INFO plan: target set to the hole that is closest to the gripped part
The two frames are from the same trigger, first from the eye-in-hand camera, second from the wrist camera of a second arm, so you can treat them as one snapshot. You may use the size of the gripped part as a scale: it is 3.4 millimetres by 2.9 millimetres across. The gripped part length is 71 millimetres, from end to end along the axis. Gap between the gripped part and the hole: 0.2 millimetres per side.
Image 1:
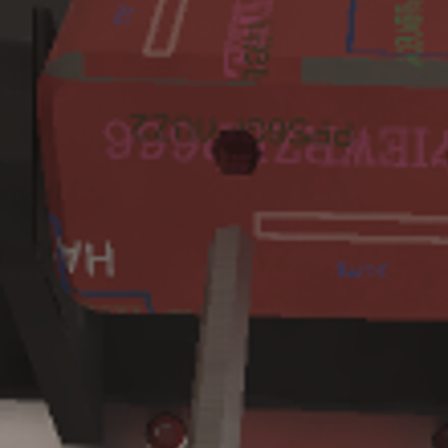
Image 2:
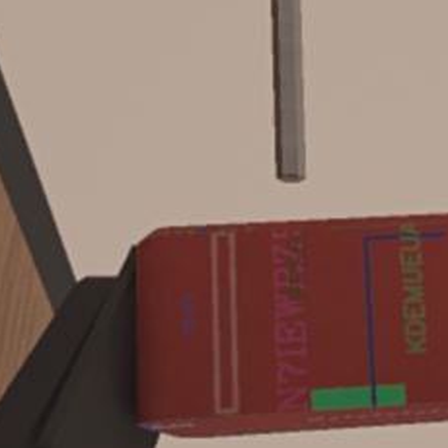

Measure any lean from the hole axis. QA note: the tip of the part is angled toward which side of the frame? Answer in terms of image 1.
Left

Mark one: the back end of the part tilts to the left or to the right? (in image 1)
right

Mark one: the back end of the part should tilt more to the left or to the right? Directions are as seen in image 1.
left

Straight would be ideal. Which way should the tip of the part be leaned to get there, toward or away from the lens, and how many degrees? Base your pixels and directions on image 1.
Away from the lens, 5°

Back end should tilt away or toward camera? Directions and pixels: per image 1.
toward

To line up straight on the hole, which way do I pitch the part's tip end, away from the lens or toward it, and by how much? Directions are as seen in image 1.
Away from the lens, 5°

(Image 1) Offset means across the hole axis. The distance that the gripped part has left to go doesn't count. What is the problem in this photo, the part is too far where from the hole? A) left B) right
B

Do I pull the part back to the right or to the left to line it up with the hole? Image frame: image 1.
left

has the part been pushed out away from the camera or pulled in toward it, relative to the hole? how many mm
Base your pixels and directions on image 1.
pushed out away from the camera, 4 mm

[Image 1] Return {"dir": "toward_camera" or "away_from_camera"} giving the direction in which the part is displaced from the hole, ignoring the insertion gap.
{"dir": "away_from_camera"}

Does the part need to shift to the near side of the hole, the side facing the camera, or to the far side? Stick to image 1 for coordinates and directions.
near
